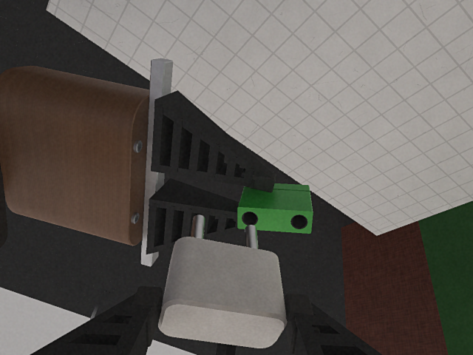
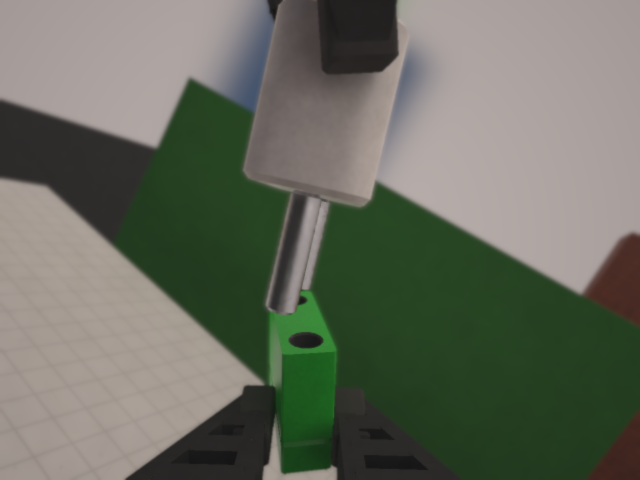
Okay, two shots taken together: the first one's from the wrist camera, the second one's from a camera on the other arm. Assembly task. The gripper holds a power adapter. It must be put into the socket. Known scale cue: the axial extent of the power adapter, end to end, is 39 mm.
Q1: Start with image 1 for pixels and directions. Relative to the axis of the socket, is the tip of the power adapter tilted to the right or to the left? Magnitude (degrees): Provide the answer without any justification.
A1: 10° left
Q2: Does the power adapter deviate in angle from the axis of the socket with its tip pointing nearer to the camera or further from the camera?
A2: nearer
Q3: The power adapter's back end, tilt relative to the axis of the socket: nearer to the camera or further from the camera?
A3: further
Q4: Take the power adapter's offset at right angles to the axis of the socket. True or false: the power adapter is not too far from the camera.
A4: True
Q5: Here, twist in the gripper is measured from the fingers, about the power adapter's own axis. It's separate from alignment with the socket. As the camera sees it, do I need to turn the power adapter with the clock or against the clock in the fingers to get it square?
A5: against
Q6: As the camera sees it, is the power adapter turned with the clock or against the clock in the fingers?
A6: with
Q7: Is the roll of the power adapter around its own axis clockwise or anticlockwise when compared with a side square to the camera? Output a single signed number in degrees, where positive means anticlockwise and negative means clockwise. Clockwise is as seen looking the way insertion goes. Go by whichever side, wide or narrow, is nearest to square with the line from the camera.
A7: -13
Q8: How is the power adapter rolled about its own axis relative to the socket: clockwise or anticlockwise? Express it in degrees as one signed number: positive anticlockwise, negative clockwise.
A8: -16
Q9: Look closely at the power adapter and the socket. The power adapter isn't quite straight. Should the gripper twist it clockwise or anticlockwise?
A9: anticlockwise
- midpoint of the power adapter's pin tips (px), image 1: [225, 223]
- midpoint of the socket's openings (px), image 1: [274, 220]
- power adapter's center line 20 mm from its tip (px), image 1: [224, 268]
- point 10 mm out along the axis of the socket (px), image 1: [273, 234]
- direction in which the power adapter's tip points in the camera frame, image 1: [-0.01, -0.58, 0.81]
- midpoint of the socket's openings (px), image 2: [298, 318]
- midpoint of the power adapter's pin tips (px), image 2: [290, 298]
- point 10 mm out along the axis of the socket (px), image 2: [299, 271]
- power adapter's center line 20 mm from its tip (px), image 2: [318, 175]
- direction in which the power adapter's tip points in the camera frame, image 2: [-0.23, 0.97, 0.07]
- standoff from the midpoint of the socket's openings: 11.5 mm
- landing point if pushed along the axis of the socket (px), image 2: [289, 363]
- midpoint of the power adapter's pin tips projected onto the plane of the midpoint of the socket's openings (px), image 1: [230, 208]
